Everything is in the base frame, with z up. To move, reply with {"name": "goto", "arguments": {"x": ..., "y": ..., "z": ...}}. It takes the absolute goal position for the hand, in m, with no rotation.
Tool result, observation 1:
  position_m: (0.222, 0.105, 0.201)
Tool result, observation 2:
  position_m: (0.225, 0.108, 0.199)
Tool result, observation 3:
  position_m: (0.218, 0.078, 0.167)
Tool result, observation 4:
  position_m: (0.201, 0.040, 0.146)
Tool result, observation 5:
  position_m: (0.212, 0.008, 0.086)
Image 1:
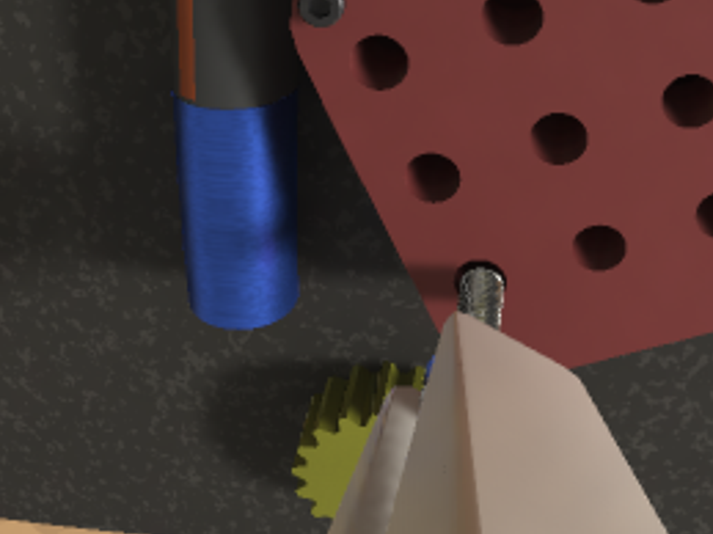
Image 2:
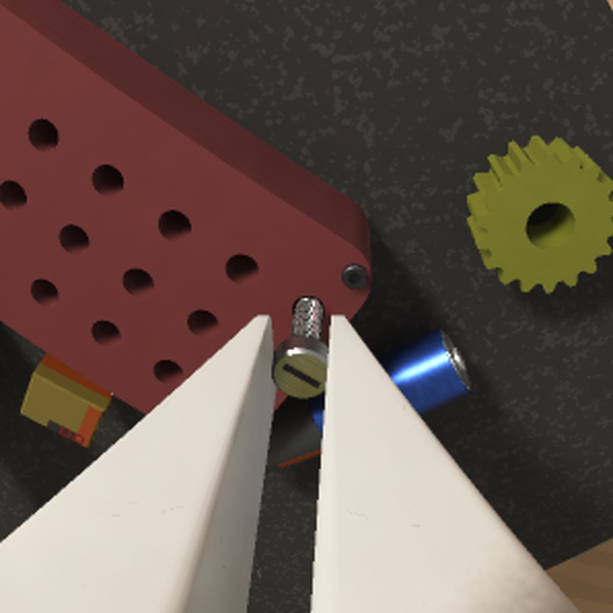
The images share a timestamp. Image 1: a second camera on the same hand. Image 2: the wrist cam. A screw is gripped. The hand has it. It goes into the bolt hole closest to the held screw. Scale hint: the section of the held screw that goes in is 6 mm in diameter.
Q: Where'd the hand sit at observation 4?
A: (0.201, 0.040, 0.146)
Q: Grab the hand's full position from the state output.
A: (0.212, 0.008, 0.086)
